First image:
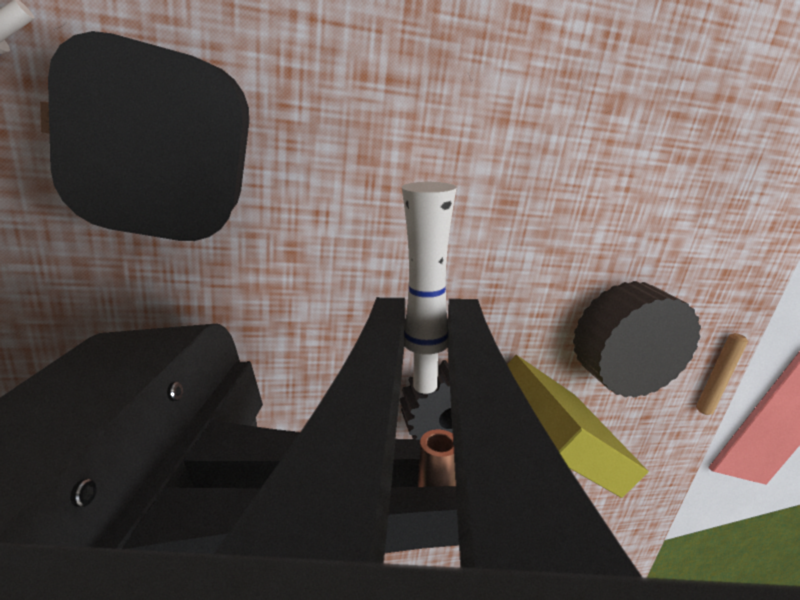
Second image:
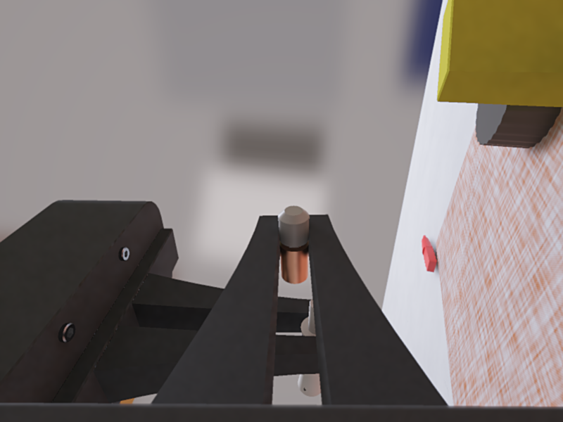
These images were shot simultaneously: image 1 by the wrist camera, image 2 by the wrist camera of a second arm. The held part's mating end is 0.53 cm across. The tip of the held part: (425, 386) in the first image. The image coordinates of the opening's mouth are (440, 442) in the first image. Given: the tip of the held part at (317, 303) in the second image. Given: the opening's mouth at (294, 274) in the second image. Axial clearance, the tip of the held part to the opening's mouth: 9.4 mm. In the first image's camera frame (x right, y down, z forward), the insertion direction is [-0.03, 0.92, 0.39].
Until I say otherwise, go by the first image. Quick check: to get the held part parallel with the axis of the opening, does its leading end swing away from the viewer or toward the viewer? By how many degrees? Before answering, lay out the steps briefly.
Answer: If it were straight, the held part would be seen about 56° from end-on
It's seen about 54° from end-on
Its tail end leans 56 - 54 = 2° toward the viewer, so its leading end points away from the viewer
=> 2 deg toward
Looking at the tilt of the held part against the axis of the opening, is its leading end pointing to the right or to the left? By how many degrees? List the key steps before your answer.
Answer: Leading end at (425, 386)
30 mm back along its center line: (427, 262)
If it were straight, that would be at (432, 260)
The difference has a component of 4.6 px to the left
At about 5.03 px/mm, that's 4.6 / 5.03 = 0.9 mm
Its tail end leans asin(0.9 / 30) = 2° that way, so its leading end points to the right
=> 2 deg right
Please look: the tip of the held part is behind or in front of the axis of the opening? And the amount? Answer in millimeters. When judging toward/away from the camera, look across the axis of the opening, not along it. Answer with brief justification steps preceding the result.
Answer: The first image: leading end at (425, 386), opening at (440, 442)
The second image: leading end at (317, 303), opening at (294, 274)
Let g be the gap along the axis, d the offset away from the first image's camera, and s the offset to the right in the first image
s ≈ -4.1 mm
In the first image it looks 11.7 mm out along the axis: 0.76 g + 0.65 d + 0.02 s = 11.7
In the second image it looks 7.3 mm across the axis (right is positive): 1.0 d - 0.05 s = 7.3
Solving: g = 9.4 mm, d = 7.1 mm
=> 7.1 mm behind
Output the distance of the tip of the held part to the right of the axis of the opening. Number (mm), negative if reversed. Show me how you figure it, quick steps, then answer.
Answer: Leading end at (425, 386), opening at (440, 442)
Gap along the axis ≈ 9.4 mm
Pushed straight in, it lands at (423, 420)
Its miss has a component of 18.3 px to the left
Scale that way ≈ 4.42 px/mm
Offset = 18.3 / 4.42 = 4.1 mm
=> -4.1
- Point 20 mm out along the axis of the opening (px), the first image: (446, 364)
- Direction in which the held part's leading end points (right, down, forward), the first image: [0.01, 0.90, 0.43]
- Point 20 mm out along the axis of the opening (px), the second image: (295, 315)
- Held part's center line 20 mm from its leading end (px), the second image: (314, 343)
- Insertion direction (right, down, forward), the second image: [-0.04, -0.84, -0.54]
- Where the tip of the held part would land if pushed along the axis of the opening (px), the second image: (318, 282)
